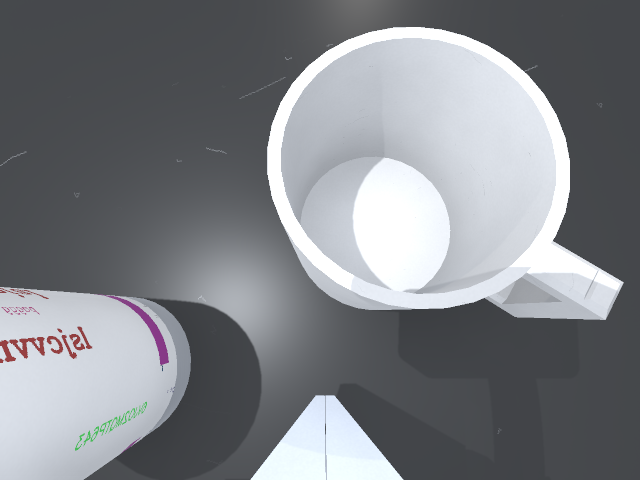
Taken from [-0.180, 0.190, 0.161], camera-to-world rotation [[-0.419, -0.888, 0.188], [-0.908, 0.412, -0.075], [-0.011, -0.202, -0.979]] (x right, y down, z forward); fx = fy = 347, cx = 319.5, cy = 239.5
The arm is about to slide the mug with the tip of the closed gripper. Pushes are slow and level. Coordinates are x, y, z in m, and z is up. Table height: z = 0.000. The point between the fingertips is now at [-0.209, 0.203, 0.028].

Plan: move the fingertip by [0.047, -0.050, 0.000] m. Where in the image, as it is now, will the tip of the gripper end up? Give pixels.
[389, 231]

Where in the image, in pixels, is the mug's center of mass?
[399, 216]

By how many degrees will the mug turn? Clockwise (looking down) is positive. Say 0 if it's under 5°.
0

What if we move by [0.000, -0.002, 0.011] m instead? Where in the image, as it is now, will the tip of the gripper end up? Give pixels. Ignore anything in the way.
[331, 408]
